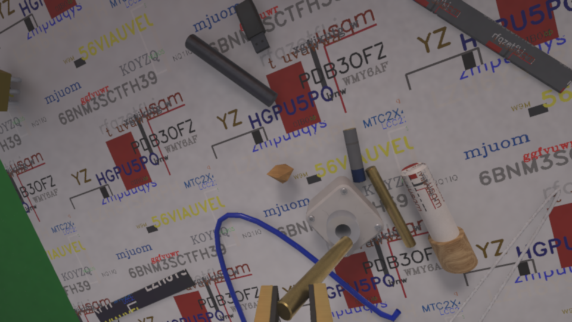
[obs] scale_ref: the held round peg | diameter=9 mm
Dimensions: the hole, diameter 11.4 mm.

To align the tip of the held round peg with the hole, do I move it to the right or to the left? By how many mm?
Left, 1.6 mm
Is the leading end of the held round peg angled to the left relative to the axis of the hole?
No
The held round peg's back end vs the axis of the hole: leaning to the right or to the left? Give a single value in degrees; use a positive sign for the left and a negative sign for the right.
+25
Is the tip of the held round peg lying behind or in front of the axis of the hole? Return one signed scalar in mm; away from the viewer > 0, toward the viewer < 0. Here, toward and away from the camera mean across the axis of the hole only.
+2.4
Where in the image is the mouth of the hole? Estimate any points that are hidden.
(343, 231)
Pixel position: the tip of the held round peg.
(346, 242)
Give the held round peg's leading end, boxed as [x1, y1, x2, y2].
[341, 236, 352, 247]
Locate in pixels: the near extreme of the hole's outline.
(342, 224)
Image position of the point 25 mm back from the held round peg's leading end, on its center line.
(331, 259)
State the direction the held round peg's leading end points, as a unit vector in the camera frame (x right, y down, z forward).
[0.57, -0.15, 0.81]
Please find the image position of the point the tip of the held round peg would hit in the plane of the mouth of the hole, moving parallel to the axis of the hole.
(345, 234)
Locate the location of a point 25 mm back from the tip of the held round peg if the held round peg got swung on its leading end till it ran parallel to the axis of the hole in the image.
(349, 263)
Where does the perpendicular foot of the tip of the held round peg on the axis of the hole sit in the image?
(343, 239)
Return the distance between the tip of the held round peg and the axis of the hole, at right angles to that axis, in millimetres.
2.9 mm
